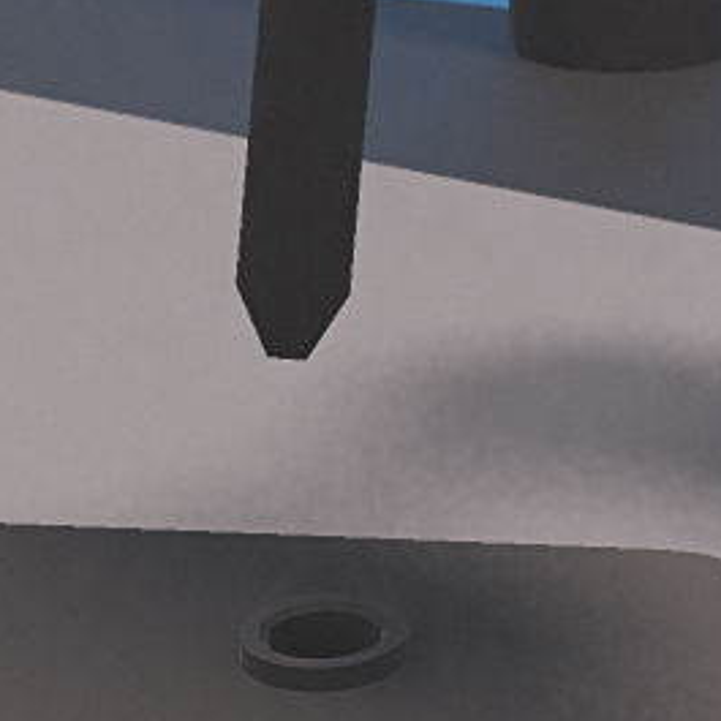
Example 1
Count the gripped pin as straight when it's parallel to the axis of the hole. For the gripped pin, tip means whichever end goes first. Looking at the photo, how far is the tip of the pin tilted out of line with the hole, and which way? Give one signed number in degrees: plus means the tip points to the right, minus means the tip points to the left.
-9°

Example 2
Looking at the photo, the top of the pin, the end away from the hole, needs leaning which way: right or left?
left

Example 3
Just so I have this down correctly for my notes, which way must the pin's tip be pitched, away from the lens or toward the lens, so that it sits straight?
Away

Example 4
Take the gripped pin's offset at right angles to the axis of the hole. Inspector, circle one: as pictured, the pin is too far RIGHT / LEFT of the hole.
Left

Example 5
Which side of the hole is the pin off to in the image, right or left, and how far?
Left, 1.8 mm

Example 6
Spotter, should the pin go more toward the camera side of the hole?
No

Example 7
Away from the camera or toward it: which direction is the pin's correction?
Away from the camera.
